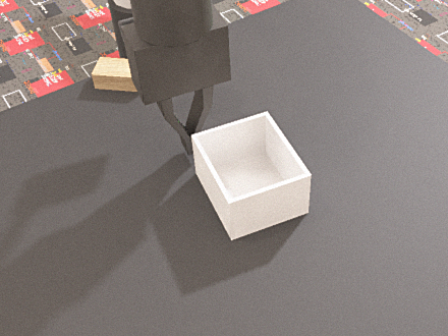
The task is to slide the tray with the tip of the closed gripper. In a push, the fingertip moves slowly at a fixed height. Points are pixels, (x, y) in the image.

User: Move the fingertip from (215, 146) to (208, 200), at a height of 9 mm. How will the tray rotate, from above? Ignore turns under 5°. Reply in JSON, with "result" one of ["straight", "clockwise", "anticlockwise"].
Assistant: {"result": "anticlockwise"}
